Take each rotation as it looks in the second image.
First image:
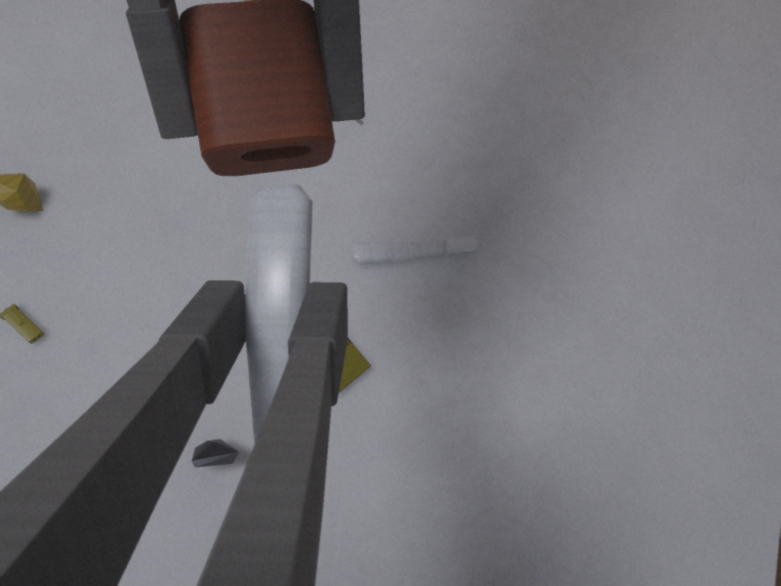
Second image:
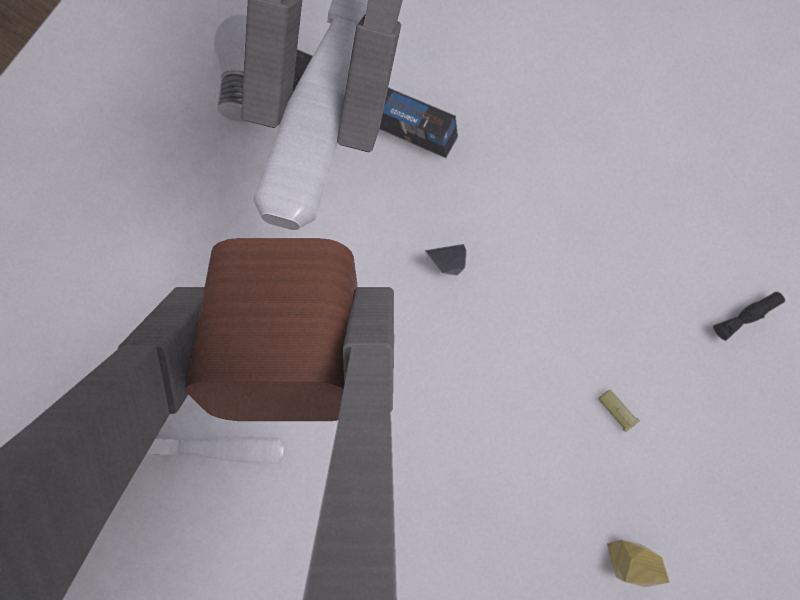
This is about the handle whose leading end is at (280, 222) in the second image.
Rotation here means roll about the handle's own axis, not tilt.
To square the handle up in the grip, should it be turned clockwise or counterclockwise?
Counterclockwise
